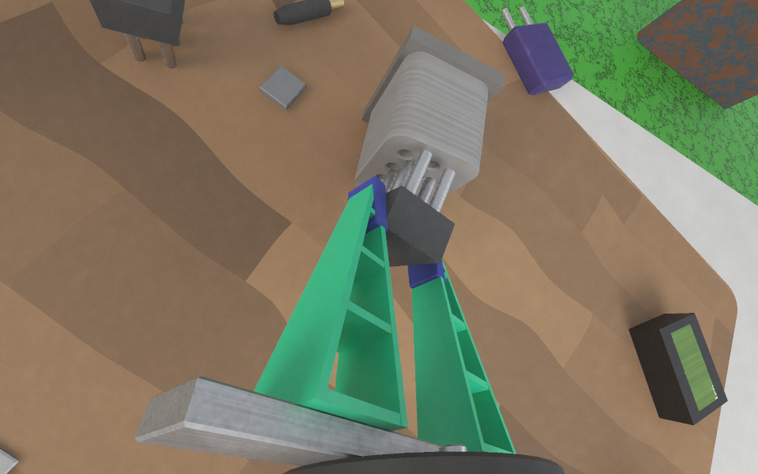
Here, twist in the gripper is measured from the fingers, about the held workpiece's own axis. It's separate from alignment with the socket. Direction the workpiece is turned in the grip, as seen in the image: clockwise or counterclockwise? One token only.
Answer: counterclockwise

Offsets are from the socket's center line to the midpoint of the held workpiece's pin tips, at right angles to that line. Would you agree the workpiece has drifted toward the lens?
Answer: Yes

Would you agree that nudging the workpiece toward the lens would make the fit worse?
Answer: Yes

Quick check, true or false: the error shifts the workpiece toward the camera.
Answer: True

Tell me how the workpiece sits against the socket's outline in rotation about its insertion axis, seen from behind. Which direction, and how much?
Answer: Clockwise, 8.4 degrees

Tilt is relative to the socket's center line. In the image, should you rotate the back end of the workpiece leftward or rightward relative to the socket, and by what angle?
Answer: Rightward, 11.8°

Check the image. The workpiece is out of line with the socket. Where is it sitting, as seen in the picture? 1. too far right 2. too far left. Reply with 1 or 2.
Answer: 1
